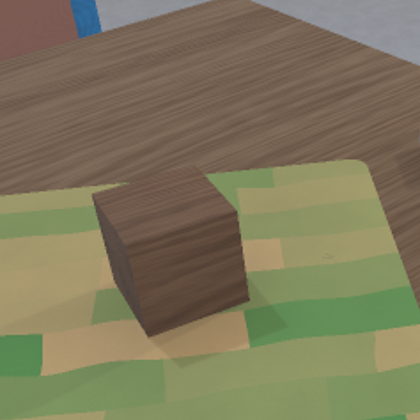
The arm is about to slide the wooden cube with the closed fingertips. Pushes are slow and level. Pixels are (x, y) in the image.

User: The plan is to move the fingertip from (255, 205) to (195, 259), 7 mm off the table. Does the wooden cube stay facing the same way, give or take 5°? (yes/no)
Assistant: no
